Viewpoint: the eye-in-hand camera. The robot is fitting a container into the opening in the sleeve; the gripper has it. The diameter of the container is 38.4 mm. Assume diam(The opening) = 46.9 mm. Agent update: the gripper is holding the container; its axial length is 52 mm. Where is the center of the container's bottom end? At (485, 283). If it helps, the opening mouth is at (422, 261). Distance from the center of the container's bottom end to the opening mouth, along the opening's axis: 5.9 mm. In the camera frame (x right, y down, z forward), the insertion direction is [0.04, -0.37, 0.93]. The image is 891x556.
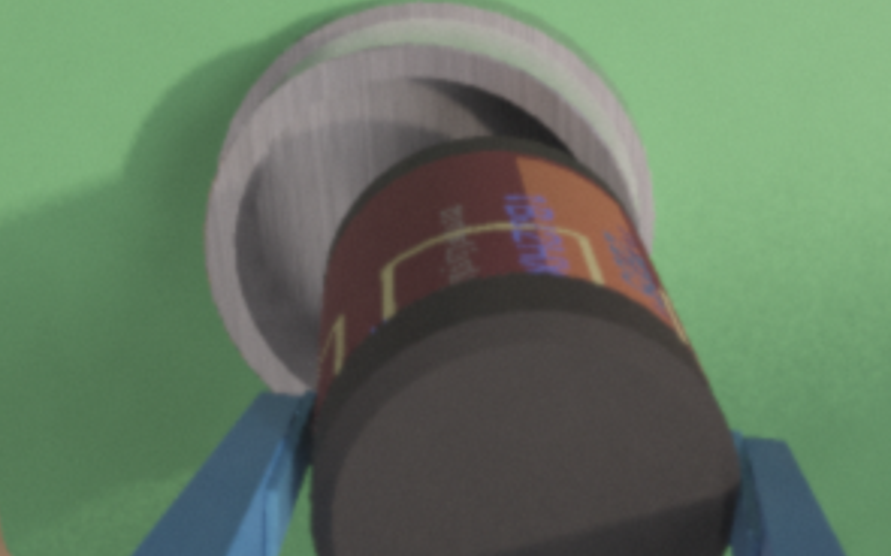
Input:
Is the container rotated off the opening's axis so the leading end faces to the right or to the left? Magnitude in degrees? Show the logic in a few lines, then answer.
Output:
Leading end at (485, 283)
50 mm back along its center line: (528, 509)
If it were straight, that would be at (446, 501)
The difference has a component of 81.3 px to the right
At about 11.33 px/mm, that's 81.3 / 11.33 = 7.2 mm
Its back end leans asin(7.2 / 50) = 8° that way, so its leading end points to the left
So: left, 8°

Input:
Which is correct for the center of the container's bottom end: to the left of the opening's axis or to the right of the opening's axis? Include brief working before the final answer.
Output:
Leading end at (485, 283), opening at (422, 261)
Gap along the axis ≈ 5.9 mm
Pushed straight in, it lands at (488, 265)
Its miss has a component of 65.3 px to the right
Scale that way ≈ 8.07 px/mm
Offset = 65.3 / 8.07 = 8.1 mm
So: right
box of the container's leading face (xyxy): [341, 147, 625, 409]
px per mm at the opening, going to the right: 8.1
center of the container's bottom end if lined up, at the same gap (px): (416, 279)
